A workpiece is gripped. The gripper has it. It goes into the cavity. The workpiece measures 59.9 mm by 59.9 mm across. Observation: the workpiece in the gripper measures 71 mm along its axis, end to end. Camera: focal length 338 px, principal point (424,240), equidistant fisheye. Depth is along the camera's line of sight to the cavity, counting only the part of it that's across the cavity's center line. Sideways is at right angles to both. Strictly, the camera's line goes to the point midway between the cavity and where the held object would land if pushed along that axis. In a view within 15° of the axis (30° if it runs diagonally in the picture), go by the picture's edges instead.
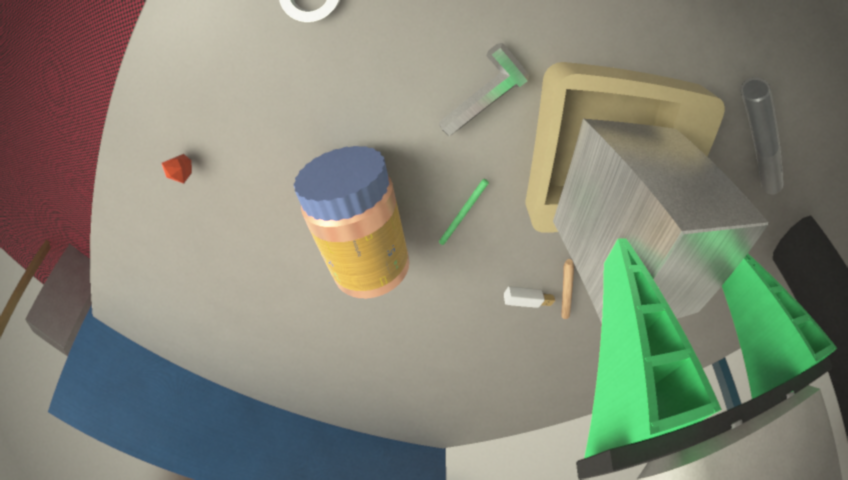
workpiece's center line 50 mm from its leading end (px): (668,244)
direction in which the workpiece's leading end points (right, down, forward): [-0.10, -0.71, 0.70]
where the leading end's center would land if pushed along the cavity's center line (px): (610,166)
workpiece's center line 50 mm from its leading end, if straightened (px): (660,245)

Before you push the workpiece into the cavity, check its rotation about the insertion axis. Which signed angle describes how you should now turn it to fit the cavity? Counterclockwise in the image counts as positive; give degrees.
+3°

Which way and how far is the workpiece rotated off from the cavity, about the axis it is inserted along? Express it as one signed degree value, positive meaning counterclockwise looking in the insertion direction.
-3°
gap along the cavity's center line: 0.72 cm
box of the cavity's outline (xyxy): [544, 88, 681, 204]

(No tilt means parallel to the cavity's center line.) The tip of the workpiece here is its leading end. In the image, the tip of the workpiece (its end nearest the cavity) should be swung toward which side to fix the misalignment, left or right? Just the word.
right

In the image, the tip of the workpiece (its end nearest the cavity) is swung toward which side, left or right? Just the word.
left
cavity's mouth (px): (613,154)

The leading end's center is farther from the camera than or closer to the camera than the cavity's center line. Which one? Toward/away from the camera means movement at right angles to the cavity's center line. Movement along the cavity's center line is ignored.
farther

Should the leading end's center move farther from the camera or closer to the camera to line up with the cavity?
closer
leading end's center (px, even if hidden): (615,174)
